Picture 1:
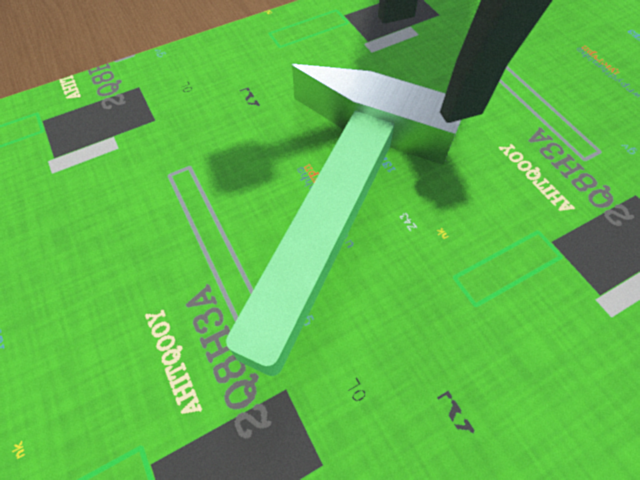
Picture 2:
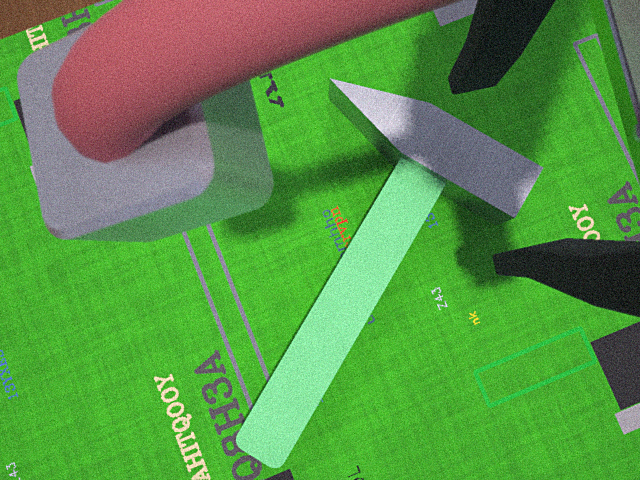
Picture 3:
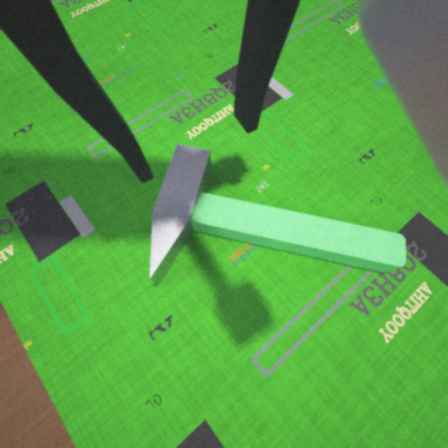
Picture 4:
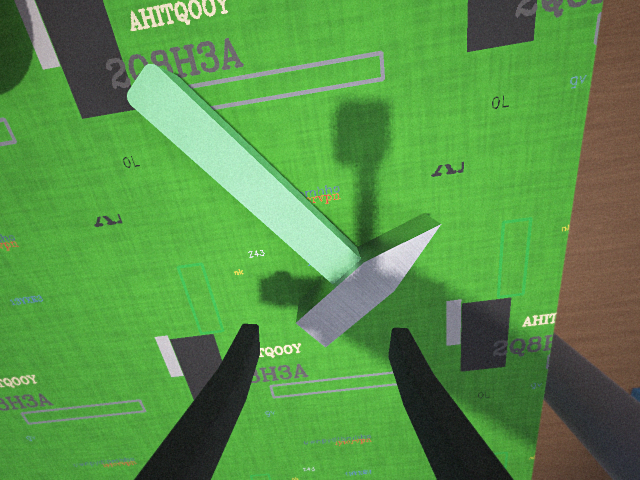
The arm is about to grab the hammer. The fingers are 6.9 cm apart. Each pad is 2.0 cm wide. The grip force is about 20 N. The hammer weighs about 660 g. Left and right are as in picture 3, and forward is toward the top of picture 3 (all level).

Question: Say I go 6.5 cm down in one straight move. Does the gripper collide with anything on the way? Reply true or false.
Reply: true
